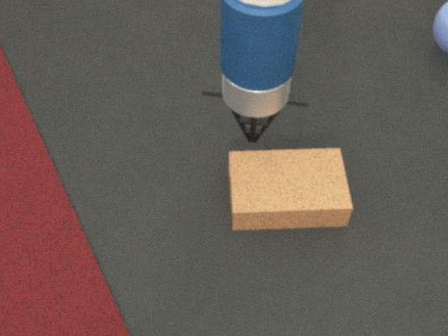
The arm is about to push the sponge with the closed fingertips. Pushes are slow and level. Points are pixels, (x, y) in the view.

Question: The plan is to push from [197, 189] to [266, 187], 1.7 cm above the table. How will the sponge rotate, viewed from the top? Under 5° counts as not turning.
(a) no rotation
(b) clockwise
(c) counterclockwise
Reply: a

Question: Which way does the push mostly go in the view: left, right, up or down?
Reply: right
